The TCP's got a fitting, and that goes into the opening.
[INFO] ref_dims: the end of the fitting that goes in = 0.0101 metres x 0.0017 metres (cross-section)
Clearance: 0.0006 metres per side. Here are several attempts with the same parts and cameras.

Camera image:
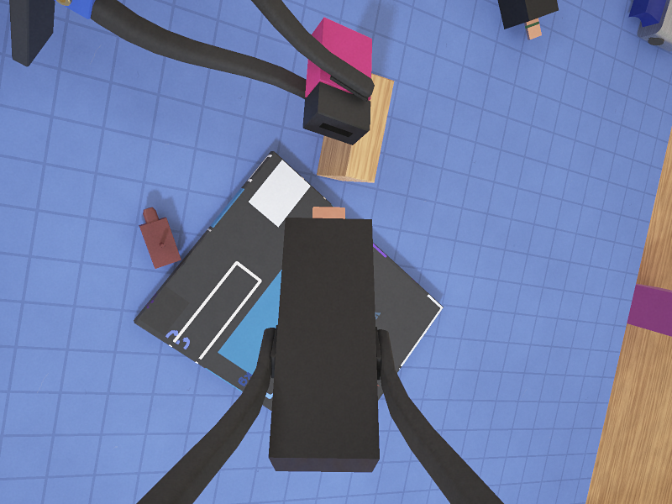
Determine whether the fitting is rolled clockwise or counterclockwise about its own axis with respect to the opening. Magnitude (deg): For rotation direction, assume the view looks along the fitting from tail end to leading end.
counterclockwise, 28°
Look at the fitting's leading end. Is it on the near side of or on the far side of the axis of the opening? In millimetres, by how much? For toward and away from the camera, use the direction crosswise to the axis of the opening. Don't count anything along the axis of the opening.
far side, 2 mm
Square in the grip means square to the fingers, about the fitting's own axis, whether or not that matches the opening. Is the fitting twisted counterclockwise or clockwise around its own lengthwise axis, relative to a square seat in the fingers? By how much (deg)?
0°
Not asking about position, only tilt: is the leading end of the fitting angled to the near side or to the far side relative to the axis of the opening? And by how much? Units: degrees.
far side, 10°
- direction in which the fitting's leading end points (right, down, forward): [0.01, -0.86, 0.52]
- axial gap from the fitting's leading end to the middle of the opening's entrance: 27 mm

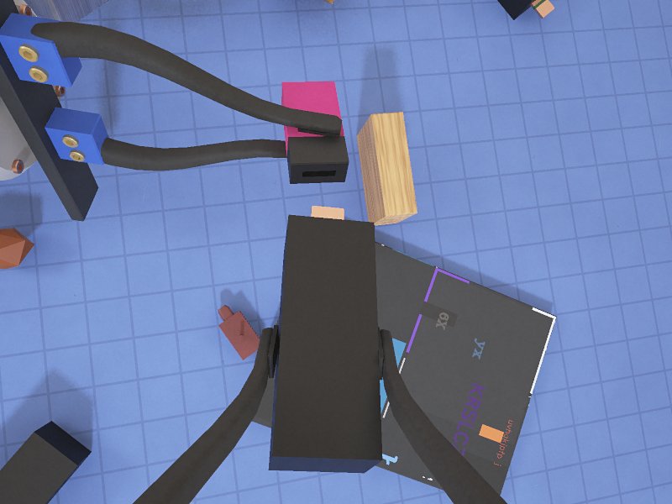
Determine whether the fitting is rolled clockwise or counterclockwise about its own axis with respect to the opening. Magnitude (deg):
clockwise, 2°
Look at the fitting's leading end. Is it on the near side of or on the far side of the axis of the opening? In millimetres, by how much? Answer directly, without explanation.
near side, 5 mm
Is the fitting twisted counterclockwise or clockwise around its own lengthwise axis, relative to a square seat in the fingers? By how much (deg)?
clockwise, 7°
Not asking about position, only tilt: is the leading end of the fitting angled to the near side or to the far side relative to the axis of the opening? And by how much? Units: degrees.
far side, 1°
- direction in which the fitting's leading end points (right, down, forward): [0.01, -0.86, 0.52]
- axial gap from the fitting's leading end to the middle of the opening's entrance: 17 mm
